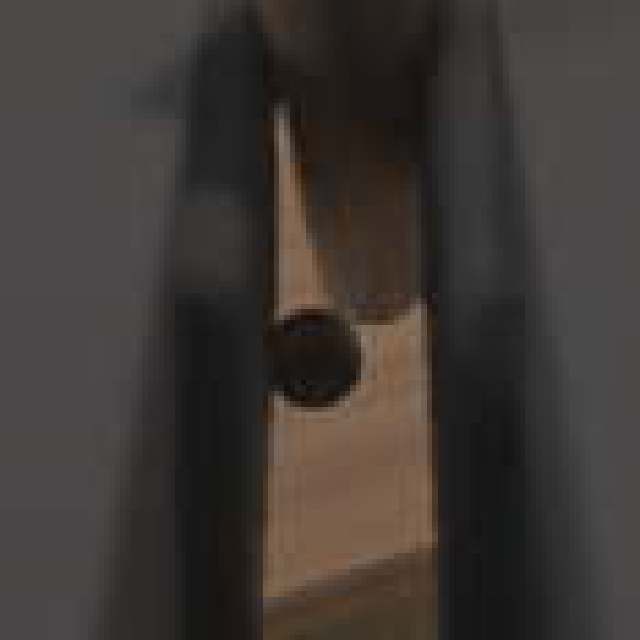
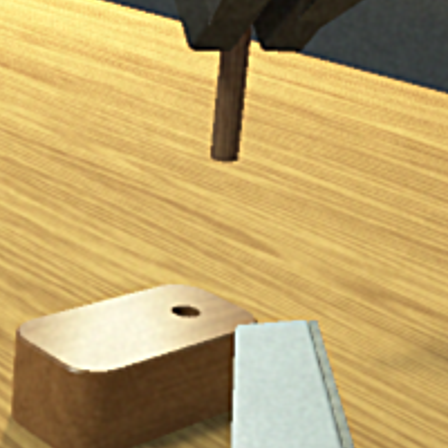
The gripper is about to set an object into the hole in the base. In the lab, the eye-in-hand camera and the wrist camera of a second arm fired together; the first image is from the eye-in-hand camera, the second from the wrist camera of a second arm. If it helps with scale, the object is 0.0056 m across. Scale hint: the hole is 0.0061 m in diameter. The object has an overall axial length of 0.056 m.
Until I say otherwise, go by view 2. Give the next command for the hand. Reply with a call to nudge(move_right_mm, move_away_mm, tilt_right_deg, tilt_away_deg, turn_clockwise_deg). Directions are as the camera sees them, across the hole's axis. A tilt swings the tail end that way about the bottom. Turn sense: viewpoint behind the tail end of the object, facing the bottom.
nudge(-4.0, 0.2, 1, 2, 0)
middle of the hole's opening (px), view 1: [313, 358]
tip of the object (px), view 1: [372, 269]
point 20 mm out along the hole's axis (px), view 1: [308, 285]
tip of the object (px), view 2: [224, 157]
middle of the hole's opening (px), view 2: [185, 311]
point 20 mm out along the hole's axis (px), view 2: [196, 219]
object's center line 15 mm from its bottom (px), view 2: [231, 82]
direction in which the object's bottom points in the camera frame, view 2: [-0.07, 0.93, 0.37]
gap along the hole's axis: 33.4 mm
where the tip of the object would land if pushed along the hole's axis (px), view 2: [205, 314]
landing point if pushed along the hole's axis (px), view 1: [368, 395]

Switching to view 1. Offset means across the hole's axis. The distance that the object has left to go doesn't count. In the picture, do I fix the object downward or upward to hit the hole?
Fix it upward in the picture.

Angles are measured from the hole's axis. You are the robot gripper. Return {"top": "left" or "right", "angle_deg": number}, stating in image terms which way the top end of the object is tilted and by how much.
{"top": "left", "angle_deg": 1.9}
